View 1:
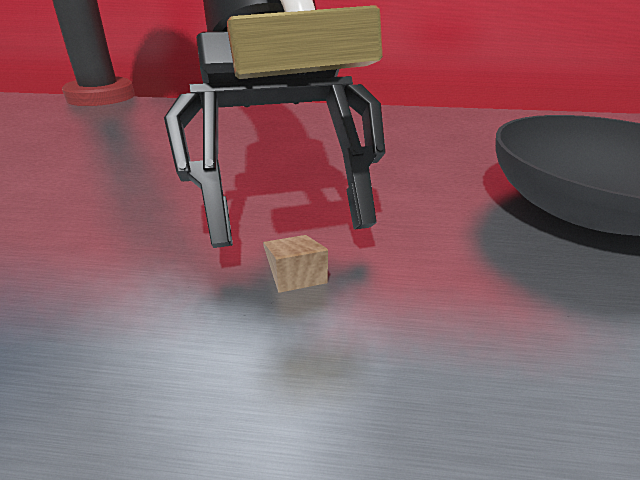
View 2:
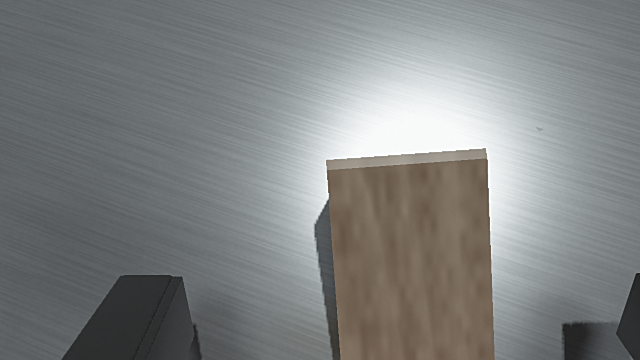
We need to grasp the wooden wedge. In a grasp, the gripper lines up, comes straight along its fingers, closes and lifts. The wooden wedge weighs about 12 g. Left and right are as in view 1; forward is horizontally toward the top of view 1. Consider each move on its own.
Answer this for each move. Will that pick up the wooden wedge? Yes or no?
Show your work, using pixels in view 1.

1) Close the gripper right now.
Open fingertips: (232, 243) and (356, 227)
Their height above the table: 1.9 cm
Way in: clear.
Between the pads: nothing. They close 0.3 cm short of it.
Answer: No

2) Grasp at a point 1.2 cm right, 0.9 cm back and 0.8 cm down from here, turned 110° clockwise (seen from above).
Open fingertips: (307, 299) and (322, 221)
Their height above the table: 1.1 cm
Way in: clear.
The fingers overlap it by 1.5 cm from their tips.
They meet a corner or a slope.
That's too steep for friction to hold.
Answer: No

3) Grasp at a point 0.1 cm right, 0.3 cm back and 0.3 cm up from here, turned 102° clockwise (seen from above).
Open fingertips: (297, 202) and (296, 274)
Their height above the table: 2.2 cm
Way in: clear.
The fingers overlap it by 0.9 cm from their tips.
They meet a corner or a slope.
That's too steep for friction to hold.
Answer: No
